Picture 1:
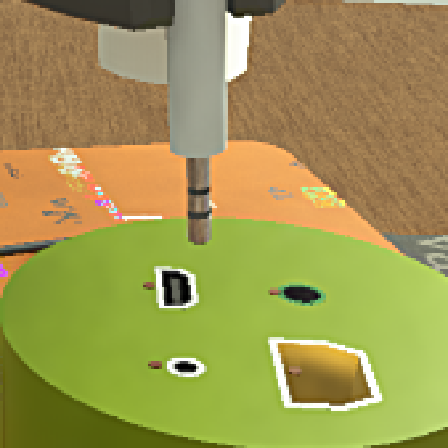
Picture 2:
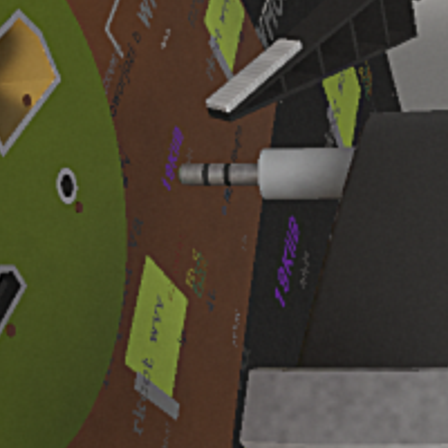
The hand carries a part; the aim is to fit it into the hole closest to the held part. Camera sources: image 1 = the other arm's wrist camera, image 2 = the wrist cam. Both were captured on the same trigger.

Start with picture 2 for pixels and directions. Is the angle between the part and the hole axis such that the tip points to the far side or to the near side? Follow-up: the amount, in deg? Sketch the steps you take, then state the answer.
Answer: If it were straight, the part would be seen about 64° from end-on
It's seen about 70° from end-on
Its back end leans 70 - 64 = 6° to the far side, so its tip points to the near side
Answer: 6° to the near side
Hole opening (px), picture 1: [185, 367]
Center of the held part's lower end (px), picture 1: [199, 241]
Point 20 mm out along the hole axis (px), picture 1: [198, 247]
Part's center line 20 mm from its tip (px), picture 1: [197, 104]
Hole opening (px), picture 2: [67, 185]
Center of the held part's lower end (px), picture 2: [180, 174]
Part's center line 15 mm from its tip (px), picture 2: [270, 174]
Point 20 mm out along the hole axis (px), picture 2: [170, 180]
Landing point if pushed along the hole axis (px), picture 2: [70, 181]
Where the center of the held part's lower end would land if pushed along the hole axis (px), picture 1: [186, 371]
